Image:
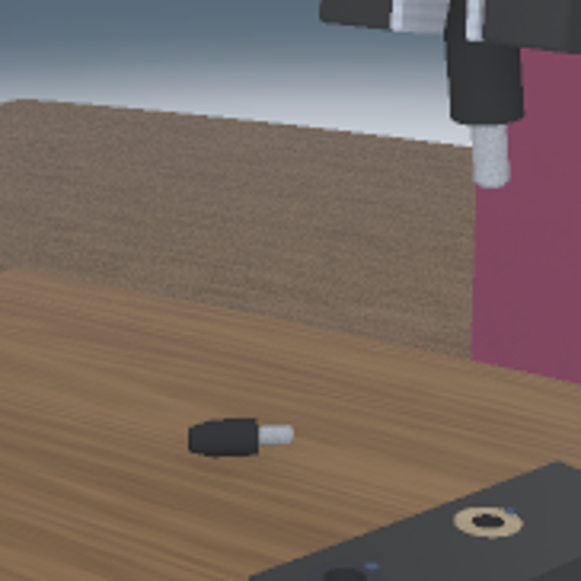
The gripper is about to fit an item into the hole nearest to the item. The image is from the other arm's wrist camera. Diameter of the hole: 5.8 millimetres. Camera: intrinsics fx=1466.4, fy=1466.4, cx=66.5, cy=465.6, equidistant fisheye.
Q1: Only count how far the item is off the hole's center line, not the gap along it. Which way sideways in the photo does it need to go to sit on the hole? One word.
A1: right

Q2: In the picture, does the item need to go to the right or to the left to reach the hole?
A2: It needs to go to the right.

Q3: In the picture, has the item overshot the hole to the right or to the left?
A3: It has overshot to the left.

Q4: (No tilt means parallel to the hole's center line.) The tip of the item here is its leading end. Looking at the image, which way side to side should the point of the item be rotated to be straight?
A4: Left

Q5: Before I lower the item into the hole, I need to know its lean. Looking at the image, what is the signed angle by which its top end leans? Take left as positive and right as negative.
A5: 5°

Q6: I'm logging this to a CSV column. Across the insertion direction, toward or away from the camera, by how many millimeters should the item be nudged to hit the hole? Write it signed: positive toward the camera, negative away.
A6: -2.6

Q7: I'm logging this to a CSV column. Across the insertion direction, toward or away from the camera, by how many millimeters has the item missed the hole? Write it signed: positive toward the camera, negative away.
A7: 2.6

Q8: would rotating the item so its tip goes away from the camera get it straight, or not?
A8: no
